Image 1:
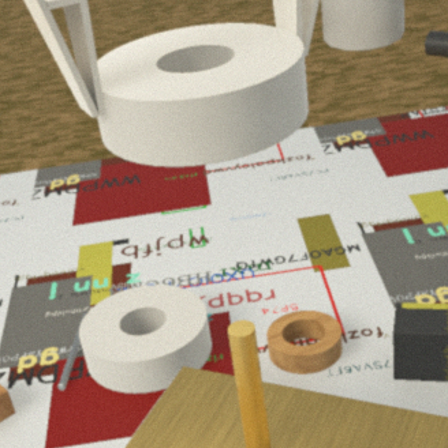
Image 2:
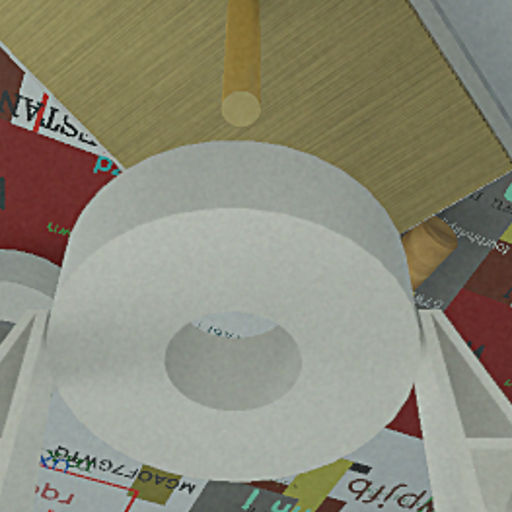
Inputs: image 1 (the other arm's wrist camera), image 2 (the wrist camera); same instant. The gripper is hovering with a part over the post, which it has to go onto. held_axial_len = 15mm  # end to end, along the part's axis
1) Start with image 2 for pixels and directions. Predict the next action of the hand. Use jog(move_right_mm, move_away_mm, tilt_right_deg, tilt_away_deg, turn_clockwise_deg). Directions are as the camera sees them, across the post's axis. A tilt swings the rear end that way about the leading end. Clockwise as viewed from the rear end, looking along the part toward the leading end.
jog(0.1, 4.0, 0, 0, 0)
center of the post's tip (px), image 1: (241, 328)
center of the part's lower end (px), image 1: (204, 120)
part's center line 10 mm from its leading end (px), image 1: (198, 80)
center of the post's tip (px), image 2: (240, 109)
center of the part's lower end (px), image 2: (235, 291)
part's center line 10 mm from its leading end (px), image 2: (233, 337)
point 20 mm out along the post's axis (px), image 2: (239, 165)
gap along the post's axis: 60.1 mm
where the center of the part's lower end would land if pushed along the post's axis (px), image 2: (240, 90)
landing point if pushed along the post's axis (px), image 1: (234, 321)
